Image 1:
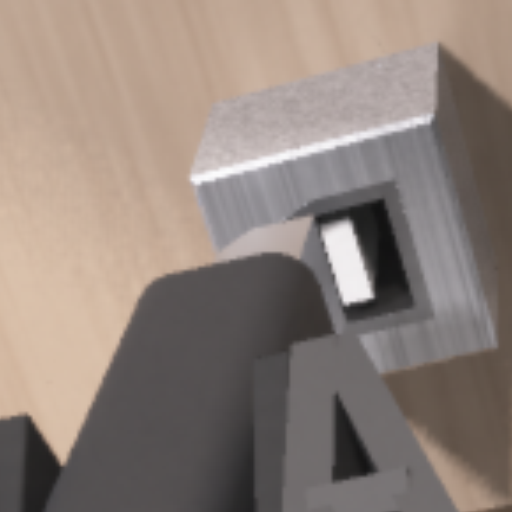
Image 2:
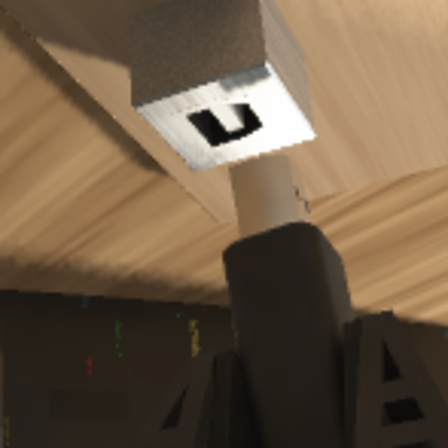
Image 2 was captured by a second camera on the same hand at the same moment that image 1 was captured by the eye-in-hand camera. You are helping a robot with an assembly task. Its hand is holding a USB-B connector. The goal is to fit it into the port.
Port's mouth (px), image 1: (345, 266)
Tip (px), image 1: (279, 277)
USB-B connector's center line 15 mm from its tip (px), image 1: (243, 386)
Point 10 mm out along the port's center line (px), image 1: (337, 330)
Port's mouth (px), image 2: (227, 122)
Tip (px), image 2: (267, 171)
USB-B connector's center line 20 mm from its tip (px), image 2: (294, 314)
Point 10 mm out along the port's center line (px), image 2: (234, 189)
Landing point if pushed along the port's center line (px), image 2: (261, 127)
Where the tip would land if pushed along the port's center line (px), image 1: (287, 237)
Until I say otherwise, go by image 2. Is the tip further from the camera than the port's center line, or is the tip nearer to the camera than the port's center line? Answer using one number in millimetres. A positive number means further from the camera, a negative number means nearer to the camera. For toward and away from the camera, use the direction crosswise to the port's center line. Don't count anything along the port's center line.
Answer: 2.0
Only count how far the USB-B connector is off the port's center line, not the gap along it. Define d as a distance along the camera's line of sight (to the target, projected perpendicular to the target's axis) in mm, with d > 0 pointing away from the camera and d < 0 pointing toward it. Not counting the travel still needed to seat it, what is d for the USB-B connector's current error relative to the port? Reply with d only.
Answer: 2.0
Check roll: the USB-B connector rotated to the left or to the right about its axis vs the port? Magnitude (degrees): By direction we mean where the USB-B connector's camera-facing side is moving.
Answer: 0°
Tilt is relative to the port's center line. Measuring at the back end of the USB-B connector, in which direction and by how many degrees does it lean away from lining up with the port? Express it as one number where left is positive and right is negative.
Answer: -4°
